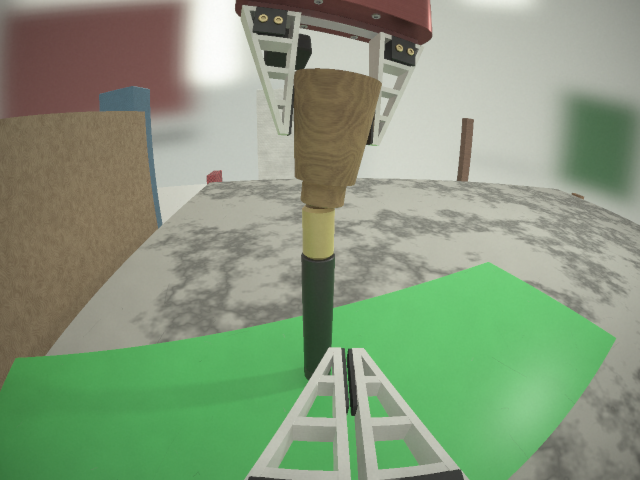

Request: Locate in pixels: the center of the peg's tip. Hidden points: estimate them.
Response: (318, 205)
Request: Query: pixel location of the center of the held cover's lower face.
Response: (322, 202)
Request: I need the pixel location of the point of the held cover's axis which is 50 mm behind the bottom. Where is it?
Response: (333, 114)
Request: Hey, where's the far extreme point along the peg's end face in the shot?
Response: (318, 201)
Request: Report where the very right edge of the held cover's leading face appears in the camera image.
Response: (343, 204)
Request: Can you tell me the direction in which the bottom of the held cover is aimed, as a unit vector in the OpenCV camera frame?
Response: [-0.12, 0.93, 0.36]
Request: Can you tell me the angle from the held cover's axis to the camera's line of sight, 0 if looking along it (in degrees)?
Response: 76°
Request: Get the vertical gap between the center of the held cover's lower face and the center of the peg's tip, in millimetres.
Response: 2 mm
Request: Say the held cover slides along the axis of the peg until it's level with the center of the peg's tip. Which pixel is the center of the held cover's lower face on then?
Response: (322, 204)
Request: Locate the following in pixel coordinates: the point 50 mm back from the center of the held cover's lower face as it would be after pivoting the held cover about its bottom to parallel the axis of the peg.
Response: (322, 113)
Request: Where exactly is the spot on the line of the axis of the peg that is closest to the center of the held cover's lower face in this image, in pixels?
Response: (318, 202)
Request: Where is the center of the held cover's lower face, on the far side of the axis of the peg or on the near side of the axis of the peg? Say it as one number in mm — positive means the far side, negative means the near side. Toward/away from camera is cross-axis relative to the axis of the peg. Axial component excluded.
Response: 1
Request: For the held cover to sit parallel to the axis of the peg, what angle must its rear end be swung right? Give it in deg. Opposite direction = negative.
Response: -6
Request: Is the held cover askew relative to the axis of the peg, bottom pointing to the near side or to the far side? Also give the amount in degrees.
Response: Near side, 2°
